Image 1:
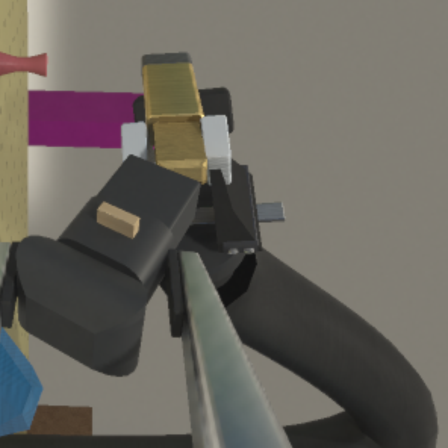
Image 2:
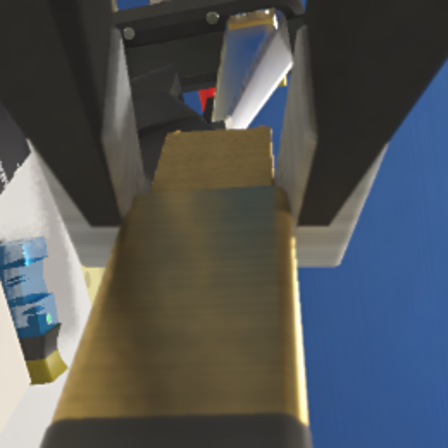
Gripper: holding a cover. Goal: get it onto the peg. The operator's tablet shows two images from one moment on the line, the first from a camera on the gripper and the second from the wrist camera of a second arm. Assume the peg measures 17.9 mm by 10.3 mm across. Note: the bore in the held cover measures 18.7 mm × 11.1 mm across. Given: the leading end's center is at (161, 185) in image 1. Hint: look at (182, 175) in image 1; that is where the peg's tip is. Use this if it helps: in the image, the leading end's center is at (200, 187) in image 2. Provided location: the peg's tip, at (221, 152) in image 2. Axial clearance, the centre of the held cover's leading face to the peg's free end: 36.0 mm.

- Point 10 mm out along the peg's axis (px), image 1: (185, 193)
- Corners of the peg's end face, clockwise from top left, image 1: (158, 165), (206, 163), (206, 184), (158, 186)
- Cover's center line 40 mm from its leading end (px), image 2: (143, 132)
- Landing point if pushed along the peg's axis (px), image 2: (185, 270)
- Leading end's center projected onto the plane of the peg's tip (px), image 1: (154, 119)
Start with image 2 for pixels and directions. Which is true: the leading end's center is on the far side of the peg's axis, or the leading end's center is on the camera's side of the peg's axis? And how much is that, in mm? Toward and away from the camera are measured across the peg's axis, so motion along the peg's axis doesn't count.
Far side, 25.9 mm
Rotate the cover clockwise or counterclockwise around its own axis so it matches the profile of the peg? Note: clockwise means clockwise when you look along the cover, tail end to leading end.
Counterclockwise
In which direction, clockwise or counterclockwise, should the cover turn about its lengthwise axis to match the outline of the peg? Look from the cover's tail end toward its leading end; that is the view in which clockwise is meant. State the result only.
Counterclockwise
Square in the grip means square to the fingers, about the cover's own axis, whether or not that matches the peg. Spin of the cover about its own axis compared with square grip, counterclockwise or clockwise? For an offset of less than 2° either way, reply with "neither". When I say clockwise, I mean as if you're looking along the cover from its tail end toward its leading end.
neither
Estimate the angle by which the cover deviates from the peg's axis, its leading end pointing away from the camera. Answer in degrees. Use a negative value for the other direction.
-6
